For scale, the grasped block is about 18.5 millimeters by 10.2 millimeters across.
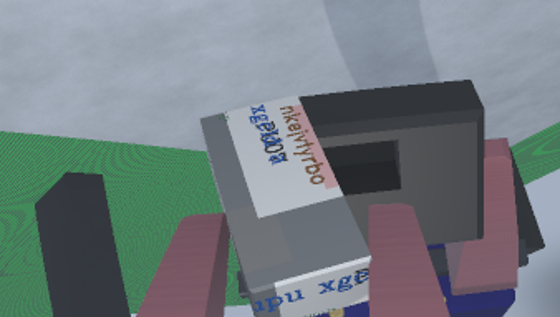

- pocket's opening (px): [350, 170]
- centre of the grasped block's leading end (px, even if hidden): [251, 126]
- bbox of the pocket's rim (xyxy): [297, 139, 401, 200]
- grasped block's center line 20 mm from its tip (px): [276, 196]
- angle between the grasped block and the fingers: 19 degrees
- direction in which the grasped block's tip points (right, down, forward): [-0.35, -0.71, 0.61]
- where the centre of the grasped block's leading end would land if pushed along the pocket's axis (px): [252, 118]
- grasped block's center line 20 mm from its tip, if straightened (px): [243, 183]
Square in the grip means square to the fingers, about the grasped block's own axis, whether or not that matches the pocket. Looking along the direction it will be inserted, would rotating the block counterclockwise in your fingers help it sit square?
Yes
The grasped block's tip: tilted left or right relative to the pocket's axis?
left
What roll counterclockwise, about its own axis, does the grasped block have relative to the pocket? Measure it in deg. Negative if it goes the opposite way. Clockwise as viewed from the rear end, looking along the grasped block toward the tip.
-1
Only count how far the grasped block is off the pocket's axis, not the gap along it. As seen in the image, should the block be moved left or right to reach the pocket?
Right
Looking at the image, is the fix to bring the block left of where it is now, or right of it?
The fix is to bring it right.
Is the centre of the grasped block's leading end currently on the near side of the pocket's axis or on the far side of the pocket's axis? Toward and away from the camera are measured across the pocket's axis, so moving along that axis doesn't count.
near side
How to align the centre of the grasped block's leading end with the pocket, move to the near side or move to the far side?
far side
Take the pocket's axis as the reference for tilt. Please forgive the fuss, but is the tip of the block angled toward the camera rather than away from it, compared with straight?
Yes
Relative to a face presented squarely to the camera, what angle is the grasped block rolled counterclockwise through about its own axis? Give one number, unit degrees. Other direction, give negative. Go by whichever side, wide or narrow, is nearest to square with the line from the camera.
-8
